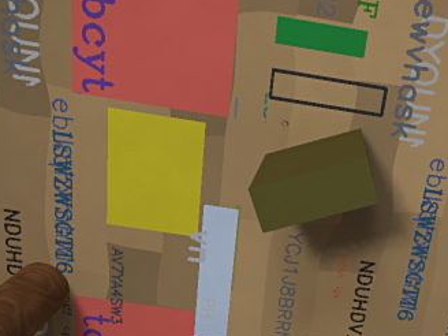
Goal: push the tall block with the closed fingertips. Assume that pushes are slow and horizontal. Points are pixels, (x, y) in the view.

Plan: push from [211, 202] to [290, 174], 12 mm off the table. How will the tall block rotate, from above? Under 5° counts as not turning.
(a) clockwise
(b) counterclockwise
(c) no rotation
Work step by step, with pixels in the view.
In the view, it goes mostly right.
The center of mass is at [316, 175]. Projected to the push's height, it's at [317, 165].
The push's line passes through the center of mass.
Pushing right, through the center of mass, slides it with almost no turn.
Answer: c
